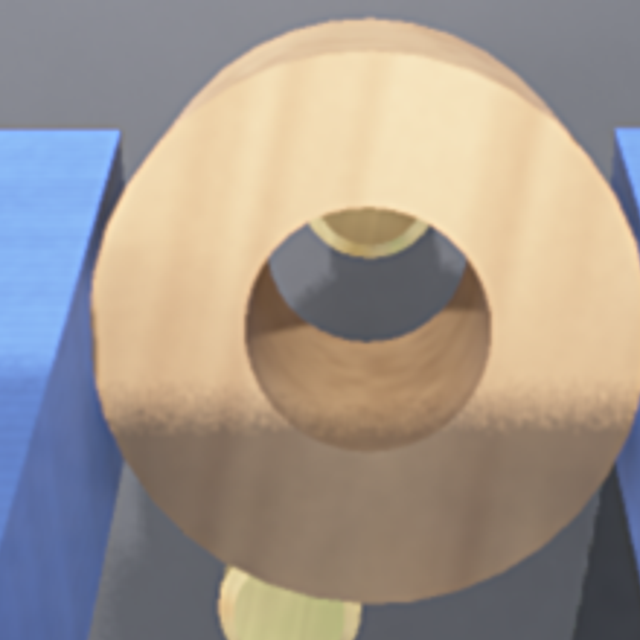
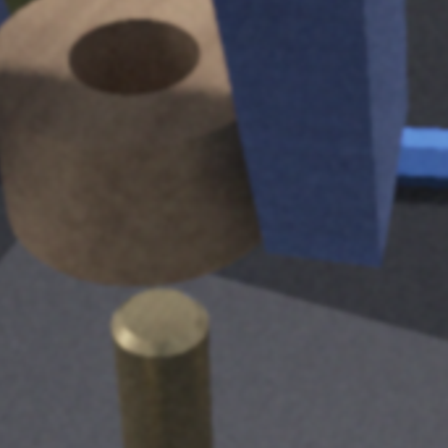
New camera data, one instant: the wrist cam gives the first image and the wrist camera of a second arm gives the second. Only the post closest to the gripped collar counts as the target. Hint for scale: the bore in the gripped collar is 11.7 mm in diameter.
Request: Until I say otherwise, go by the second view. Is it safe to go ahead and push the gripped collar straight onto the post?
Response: Yes. It's lined up and straight, so slide it straight on.
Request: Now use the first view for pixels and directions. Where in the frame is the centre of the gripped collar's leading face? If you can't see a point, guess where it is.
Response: (367,243)
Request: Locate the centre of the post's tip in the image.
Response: (369,189)
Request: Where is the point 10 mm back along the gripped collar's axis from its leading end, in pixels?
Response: (367,293)
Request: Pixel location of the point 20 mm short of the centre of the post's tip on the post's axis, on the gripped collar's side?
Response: (374,256)
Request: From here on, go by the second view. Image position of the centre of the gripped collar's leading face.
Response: (147,193)
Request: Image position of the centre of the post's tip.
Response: (159,314)
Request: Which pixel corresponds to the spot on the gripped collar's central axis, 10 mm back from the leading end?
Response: (139,109)
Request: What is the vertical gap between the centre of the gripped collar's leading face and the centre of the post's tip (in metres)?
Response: 0.0160 m
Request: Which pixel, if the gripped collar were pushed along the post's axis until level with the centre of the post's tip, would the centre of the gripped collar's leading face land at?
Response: (155,315)
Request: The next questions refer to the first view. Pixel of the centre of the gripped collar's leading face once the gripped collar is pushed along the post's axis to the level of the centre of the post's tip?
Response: (364,192)
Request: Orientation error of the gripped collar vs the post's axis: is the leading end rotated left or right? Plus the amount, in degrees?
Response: Right, 1 degree
